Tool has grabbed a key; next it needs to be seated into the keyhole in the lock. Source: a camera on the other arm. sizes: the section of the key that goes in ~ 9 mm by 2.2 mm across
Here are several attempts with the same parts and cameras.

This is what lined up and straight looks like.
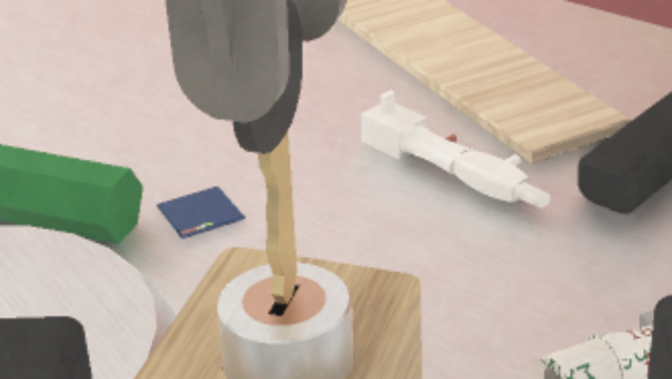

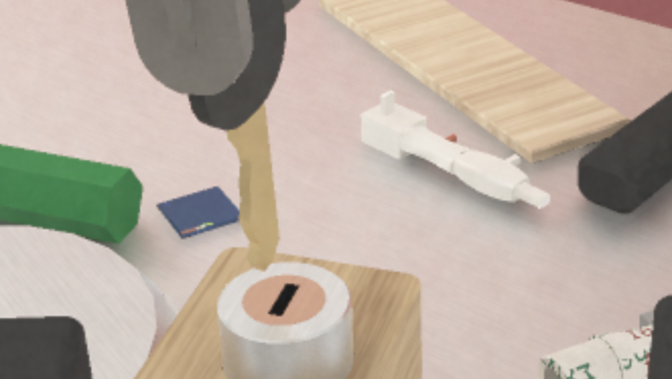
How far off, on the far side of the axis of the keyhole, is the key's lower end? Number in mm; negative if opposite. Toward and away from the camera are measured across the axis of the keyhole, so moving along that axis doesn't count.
0.7
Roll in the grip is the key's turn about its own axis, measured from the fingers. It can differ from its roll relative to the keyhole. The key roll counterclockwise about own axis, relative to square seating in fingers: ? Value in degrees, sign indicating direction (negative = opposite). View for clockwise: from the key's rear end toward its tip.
-10
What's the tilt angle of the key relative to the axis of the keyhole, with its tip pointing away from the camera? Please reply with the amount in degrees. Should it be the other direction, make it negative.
6
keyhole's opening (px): [284, 299]
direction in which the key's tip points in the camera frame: [0.06, 0.84, 0.54]

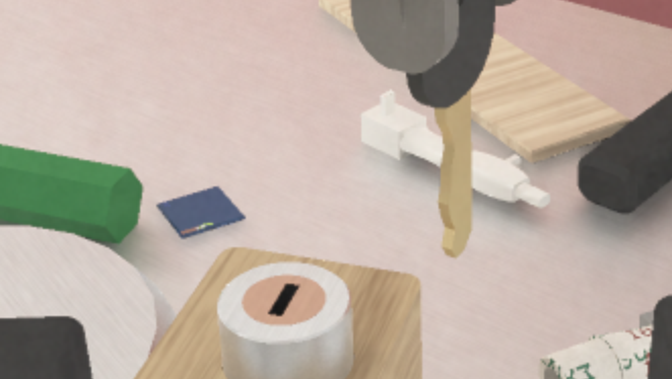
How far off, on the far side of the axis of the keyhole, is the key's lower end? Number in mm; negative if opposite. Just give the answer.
9.4
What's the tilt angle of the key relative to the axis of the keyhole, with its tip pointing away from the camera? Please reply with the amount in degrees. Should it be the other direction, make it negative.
1
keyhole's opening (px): [284, 299]
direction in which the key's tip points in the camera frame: [0.05, 0.88, 0.47]

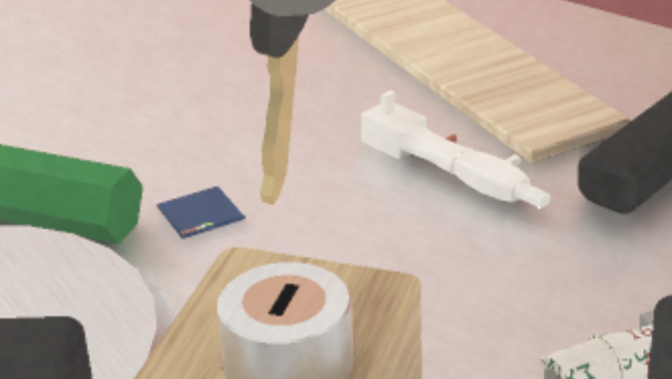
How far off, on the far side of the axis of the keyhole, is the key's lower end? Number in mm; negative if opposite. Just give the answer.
3.5
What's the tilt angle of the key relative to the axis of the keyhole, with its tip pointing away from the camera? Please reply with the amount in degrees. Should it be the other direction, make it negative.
7
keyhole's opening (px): [284, 299]
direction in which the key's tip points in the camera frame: [-0.09, 0.83, 0.55]

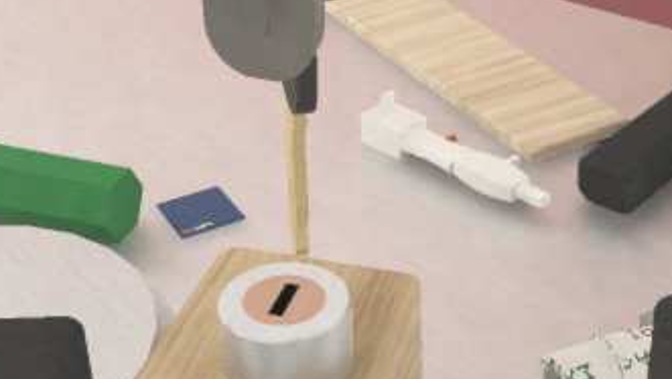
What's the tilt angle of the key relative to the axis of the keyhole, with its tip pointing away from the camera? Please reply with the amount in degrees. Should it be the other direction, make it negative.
6
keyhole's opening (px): [284, 299]
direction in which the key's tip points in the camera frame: [0.01, 0.83, 0.55]

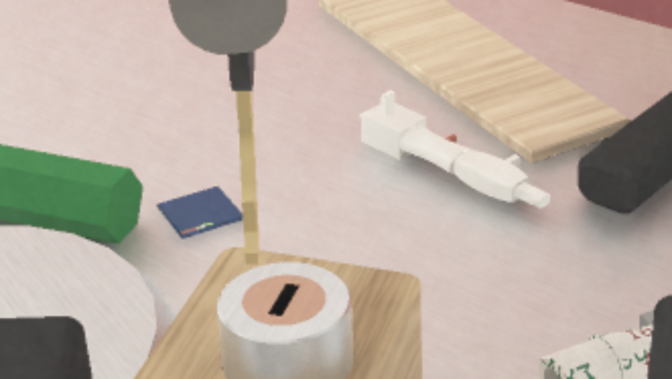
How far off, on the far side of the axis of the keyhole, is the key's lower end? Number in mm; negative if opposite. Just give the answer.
-4.2
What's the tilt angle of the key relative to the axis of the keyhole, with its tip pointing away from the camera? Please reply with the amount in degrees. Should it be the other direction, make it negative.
-6
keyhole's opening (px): [284, 299]
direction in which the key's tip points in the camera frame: [0.02, 0.93, 0.36]

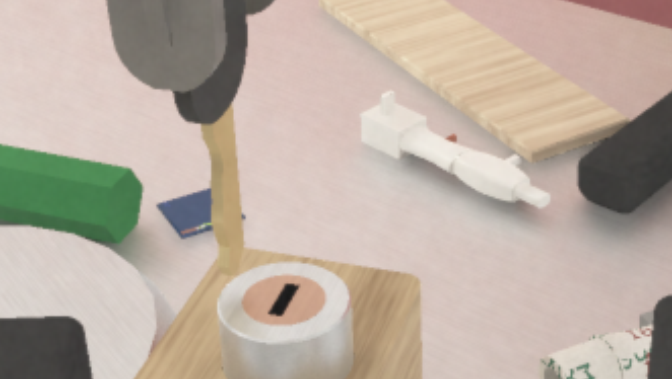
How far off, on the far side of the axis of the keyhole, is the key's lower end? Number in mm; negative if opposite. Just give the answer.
5.2
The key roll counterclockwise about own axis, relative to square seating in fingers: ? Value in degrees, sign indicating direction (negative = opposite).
0
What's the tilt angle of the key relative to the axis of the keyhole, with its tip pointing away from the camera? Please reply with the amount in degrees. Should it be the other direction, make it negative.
0
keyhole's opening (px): [284, 299]
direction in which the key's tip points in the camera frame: [0.04, 0.89, 0.45]

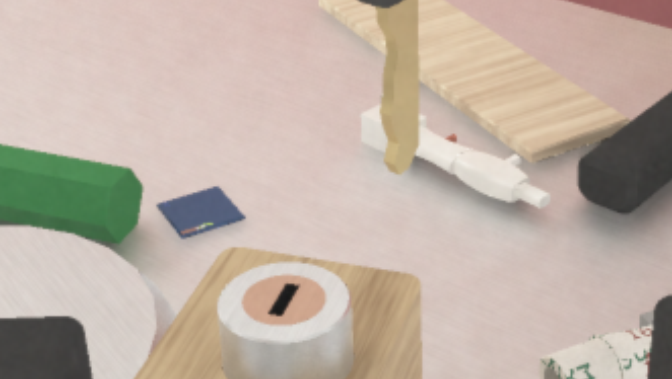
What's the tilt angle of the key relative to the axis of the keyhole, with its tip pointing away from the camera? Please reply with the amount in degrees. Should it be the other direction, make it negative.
2
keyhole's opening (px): [284, 299]
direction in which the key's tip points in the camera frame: [0.03, 0.87, 0.49]
